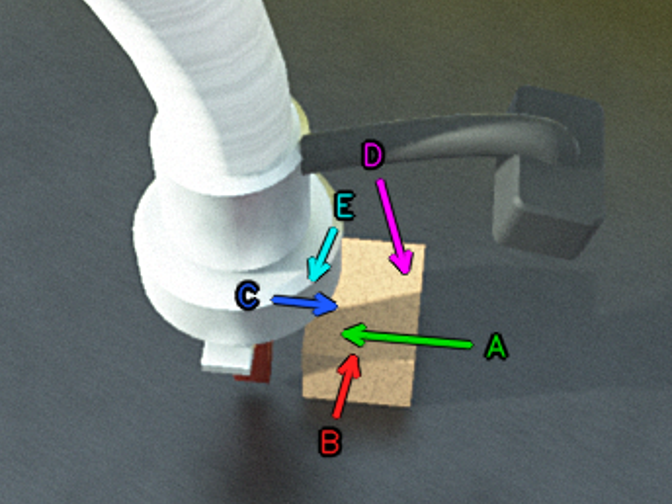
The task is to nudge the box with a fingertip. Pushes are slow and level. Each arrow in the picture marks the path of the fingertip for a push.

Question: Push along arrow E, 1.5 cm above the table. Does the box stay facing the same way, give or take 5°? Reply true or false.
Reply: false
